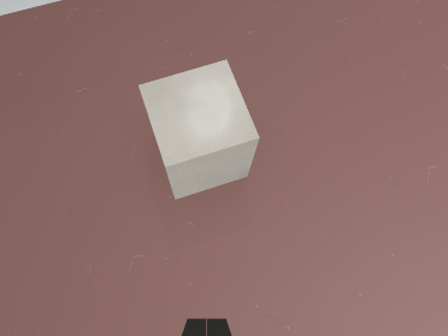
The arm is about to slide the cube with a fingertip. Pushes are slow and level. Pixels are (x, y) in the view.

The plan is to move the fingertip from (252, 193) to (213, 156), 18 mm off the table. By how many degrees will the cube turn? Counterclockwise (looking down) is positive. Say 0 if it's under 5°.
0
